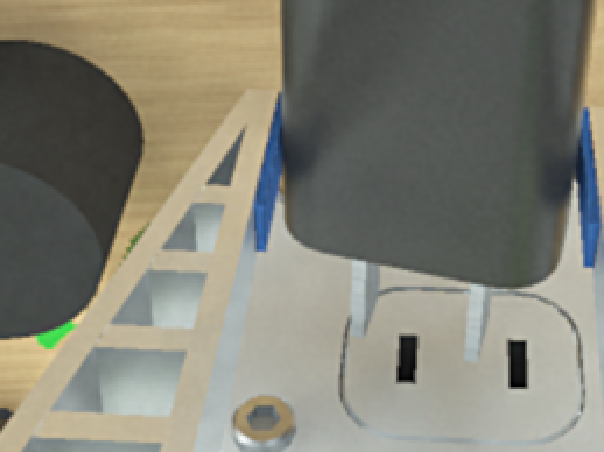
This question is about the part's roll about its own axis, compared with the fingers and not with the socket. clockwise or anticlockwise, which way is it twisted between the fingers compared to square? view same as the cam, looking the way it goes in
clockwise

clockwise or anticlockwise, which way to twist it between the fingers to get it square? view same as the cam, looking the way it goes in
anticlockwise

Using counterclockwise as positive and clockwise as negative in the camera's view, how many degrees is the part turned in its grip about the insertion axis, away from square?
-11°

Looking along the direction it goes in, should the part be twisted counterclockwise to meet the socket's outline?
Yes.

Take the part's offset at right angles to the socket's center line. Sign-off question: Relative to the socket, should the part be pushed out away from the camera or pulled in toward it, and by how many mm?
Out away from the camera, 2.3 mm

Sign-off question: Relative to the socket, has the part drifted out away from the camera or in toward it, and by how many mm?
In toward the camera, 2.3 mm

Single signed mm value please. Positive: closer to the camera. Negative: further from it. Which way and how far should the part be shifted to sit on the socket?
-2.3

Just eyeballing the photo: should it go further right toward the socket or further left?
It should go further right.

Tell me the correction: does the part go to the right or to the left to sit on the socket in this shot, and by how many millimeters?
To the right, 5.0 millimeters
